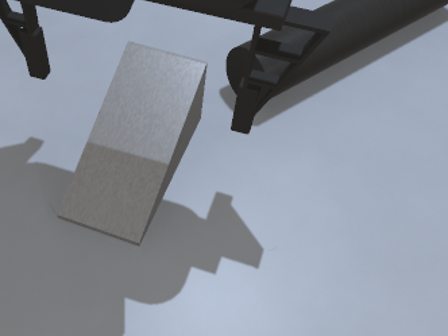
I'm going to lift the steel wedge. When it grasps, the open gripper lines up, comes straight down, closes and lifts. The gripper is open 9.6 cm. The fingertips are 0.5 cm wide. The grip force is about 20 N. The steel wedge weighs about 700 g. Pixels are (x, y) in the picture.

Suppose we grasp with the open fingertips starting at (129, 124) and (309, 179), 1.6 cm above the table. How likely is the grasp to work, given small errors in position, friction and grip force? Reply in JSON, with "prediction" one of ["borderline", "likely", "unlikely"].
{"prediction": "unlikely"}
